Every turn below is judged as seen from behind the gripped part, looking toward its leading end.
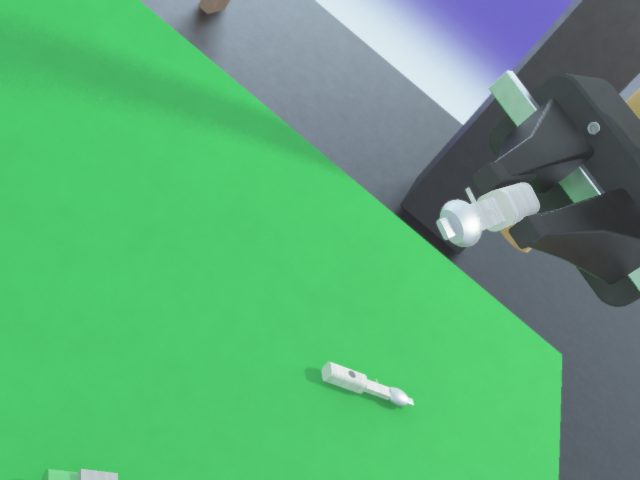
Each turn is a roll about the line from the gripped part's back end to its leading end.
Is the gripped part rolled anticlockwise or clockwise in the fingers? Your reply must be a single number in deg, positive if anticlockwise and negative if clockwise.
+11
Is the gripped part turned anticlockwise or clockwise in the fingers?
anticlockwise
